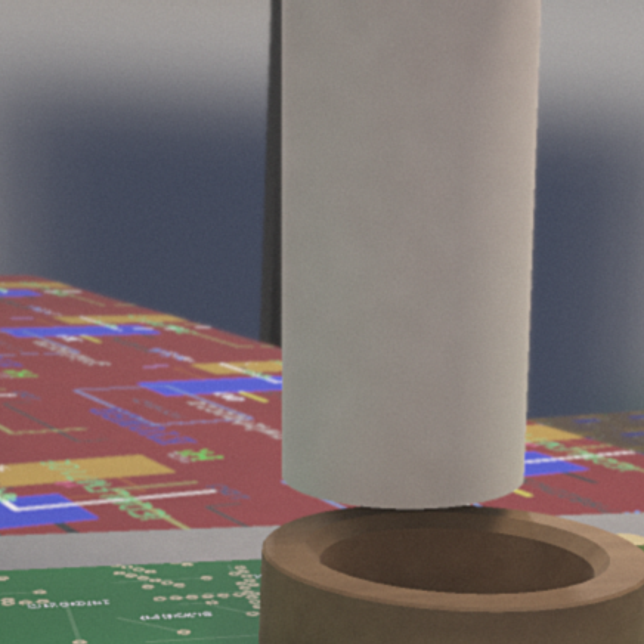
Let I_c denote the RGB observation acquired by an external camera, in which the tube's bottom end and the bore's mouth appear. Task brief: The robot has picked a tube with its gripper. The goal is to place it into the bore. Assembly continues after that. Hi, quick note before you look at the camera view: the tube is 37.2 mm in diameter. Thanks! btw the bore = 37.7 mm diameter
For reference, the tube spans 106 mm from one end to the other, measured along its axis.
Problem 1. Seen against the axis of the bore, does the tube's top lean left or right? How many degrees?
2 degrees left

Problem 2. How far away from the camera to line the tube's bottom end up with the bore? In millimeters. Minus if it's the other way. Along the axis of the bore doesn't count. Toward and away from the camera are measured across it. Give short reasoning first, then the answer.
Tip at [403, 474], bore at [458, 549]
Gap along the axis ≈ 3.8 mm
Pushed straight in, it lands at [402, 498]
Its miss has a component of 47.5 px farther from the camera
Scale that way ≈ 1.69 px/mm
Offset = 47.5 / 1.69 = 28.1 mm
So: -28.1

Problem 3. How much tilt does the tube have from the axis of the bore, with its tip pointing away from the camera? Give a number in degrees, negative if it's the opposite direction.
3
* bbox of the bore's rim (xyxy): [321, 515, 595, 589]
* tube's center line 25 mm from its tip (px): [406, 314]
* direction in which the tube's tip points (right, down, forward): [-0.03, 0.98, 0.22]
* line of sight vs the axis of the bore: 75 degrees
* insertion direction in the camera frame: [-0.06, 0.98, 0.17]
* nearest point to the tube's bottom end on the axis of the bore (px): [459, 522]
